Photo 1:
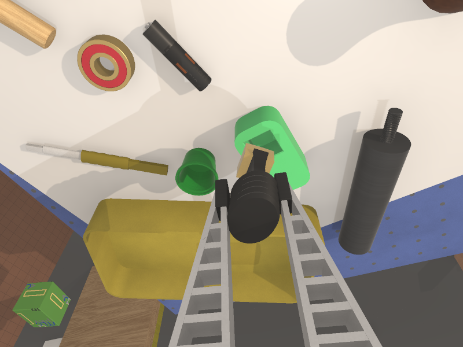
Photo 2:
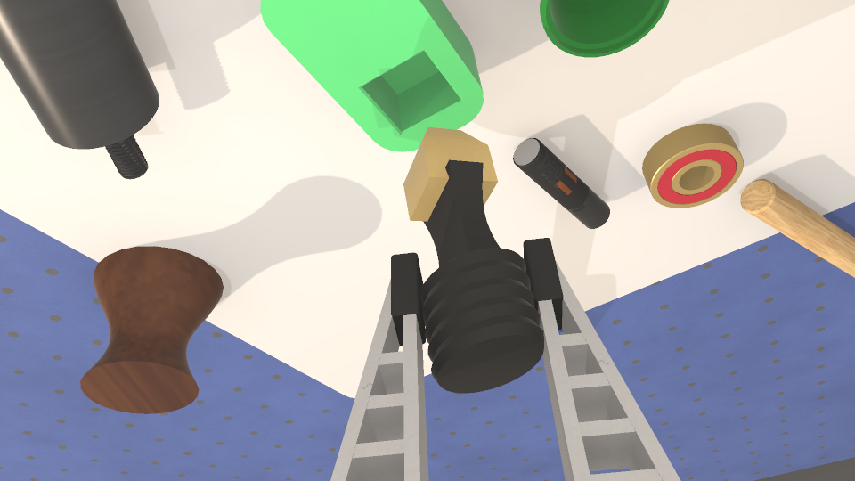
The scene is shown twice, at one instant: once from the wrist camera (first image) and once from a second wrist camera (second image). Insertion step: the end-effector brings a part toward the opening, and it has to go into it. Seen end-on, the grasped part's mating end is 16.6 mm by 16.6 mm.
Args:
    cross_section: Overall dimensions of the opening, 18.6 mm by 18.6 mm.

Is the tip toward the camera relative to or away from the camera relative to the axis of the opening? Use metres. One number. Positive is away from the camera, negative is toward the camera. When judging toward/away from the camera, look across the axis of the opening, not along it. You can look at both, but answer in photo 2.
0.0057
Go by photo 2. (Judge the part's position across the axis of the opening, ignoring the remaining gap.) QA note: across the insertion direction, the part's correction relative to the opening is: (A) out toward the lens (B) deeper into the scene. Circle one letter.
A
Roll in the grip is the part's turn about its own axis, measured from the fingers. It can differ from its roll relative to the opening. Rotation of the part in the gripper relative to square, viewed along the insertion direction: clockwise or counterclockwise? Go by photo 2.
Clockwise
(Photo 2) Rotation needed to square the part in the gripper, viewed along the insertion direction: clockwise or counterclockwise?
Counterclockwise
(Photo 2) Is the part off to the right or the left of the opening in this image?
The right
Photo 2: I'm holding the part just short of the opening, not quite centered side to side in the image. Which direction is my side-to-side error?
Rightward.
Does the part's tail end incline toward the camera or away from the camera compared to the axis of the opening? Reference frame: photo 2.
Away
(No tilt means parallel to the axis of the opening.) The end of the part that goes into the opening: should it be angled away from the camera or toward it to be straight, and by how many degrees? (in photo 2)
Away from the camera, 6°
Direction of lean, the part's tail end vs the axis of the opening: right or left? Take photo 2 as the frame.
Right
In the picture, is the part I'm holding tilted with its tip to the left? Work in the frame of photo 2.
Yes
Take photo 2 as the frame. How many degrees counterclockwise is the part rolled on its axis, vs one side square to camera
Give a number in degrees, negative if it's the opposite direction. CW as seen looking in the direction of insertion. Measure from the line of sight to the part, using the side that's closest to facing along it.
-26
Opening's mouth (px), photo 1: (263, 147)
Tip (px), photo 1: (255, 152)
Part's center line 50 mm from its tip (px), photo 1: (253, 205)
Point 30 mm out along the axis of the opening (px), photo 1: (266, 177)
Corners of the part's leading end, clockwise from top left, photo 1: (251, 144), (264, 148), (259, 159), (246, 155)
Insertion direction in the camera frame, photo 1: [0.02, -0.64, 0.77]
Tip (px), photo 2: (439, 140)
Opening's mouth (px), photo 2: (412, 94)
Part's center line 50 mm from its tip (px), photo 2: (478, 316)
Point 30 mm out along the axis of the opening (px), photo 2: (423, 178)
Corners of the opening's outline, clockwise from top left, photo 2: (361, 88), (424, 51), (461, 101), (401, 133)
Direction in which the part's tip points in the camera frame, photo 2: [-0.16, -0.83, 0.54]
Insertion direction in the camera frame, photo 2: [-0.09, -0.77, 0.63]
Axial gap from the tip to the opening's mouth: 0.0121 m
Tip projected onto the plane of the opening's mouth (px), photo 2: (434, 108)
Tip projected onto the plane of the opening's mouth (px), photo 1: (254, 140)
